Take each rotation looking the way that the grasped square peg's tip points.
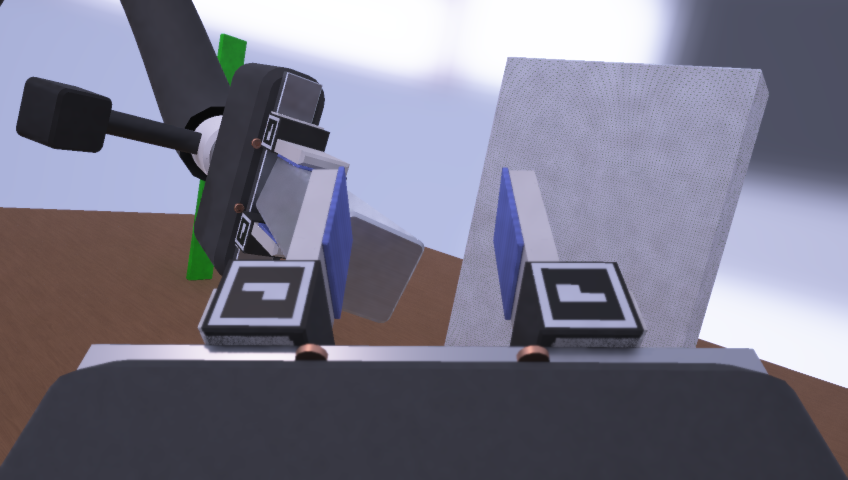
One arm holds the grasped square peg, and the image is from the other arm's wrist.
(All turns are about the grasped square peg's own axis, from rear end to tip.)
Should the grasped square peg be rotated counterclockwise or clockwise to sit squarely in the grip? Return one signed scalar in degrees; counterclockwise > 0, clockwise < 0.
-10
